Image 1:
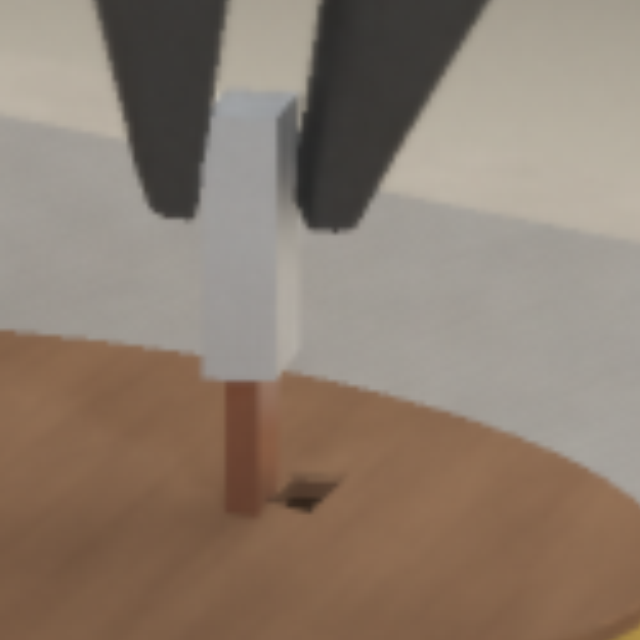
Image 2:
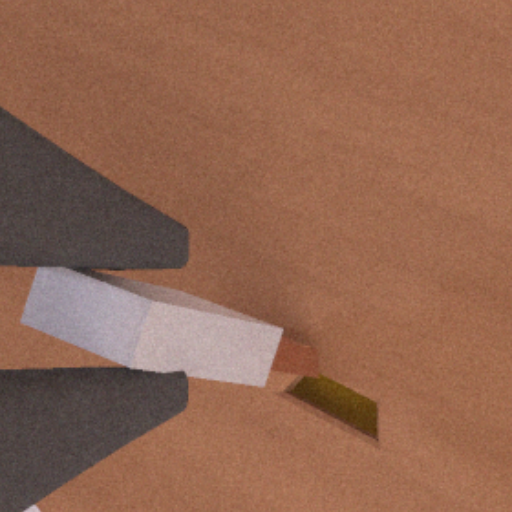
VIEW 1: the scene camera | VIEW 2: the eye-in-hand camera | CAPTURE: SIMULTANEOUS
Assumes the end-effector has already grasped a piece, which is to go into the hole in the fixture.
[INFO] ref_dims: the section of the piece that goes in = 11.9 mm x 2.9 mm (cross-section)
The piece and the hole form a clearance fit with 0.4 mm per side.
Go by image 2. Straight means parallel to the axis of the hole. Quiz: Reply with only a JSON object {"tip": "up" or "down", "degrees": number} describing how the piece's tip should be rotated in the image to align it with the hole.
{"tip": "up", "degrees": 5}
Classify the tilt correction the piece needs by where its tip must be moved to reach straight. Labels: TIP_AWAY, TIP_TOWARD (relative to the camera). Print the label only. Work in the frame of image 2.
TIP_TOWARD
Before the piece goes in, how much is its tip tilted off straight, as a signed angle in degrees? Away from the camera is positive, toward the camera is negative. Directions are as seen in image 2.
+3°
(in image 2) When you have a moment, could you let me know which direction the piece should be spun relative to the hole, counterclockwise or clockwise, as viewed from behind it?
Clockwise
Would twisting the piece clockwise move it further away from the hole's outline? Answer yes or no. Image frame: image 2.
No
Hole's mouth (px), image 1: [302, 489]
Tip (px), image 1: [250, 501]
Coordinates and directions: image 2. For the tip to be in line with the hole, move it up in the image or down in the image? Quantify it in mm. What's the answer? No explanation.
Down, 6 mm
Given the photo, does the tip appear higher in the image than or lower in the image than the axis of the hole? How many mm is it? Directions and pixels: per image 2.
Higher, 6 mm
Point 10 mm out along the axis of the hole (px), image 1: [314, 375]
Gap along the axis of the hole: 0 mm
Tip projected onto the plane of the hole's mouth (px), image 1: [250, 505]
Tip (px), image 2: [281, 349]
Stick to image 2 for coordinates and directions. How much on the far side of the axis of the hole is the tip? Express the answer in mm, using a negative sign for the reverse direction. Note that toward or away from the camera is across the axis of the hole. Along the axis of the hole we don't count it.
+6
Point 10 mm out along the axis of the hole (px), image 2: [280, 402]
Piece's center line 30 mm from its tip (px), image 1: [250, 151]
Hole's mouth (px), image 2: [332, 400]
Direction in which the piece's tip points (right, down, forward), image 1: [0.01, 0.98, 0.20]
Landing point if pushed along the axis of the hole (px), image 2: [283, 349]
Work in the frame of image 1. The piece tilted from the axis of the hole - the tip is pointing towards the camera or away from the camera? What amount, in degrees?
Towards, 1°
